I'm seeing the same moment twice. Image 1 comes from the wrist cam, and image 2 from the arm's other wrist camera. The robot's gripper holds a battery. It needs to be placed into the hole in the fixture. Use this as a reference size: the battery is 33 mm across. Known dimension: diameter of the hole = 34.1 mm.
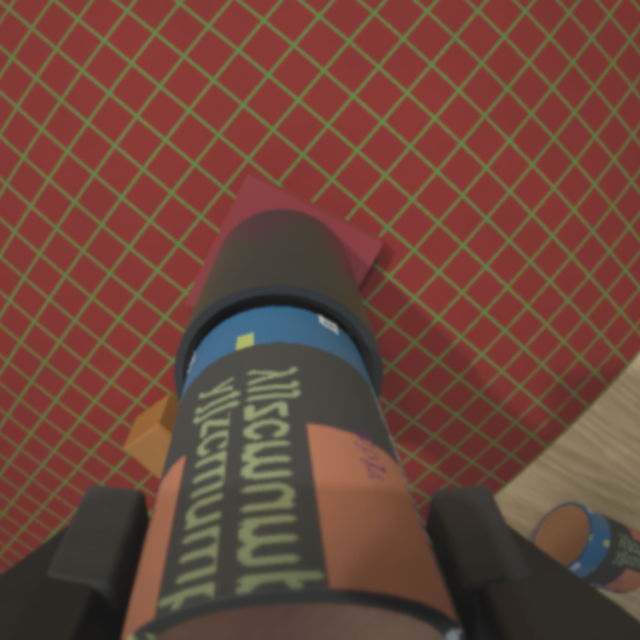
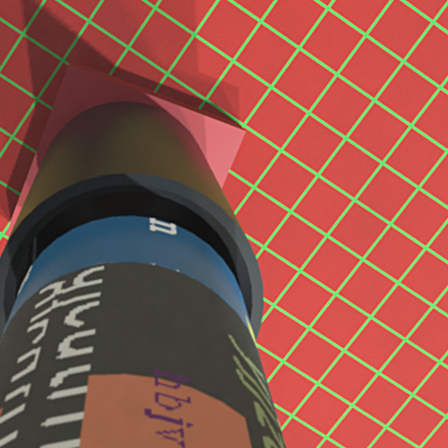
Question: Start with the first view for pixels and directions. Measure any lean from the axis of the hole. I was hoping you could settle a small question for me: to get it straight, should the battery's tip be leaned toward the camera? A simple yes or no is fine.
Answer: Yes
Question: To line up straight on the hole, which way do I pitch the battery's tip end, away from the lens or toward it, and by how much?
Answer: Toward the lens, 2°
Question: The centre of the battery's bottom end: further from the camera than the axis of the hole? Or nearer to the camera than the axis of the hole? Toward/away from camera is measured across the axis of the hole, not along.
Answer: nearer
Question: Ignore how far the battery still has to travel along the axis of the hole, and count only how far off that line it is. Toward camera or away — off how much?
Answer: 1.0 mm toward the camera.
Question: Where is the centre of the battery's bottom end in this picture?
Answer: (277, 387)
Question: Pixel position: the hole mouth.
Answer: (278, 382)
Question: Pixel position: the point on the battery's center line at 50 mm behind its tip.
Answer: (289, 606)
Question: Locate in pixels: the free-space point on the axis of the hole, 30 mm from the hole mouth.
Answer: (274, 486)
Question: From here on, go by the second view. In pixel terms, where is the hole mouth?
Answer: (127, 304)
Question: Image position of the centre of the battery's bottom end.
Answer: (130, 323)
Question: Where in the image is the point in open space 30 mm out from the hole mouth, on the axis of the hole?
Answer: (132, 438)
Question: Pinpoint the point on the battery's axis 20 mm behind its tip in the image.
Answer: (126, 415)
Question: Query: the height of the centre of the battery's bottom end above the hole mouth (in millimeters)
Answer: 3.7 mm
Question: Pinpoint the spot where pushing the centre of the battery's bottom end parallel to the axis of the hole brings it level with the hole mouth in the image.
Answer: (129, 310)
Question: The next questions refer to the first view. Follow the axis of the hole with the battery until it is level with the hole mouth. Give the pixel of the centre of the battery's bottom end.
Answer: (277, 378)
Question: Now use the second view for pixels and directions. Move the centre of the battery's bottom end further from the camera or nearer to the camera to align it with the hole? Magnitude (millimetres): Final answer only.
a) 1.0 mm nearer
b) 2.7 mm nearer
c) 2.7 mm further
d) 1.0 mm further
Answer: a
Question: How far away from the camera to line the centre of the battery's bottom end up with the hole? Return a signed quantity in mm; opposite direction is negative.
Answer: -1.0
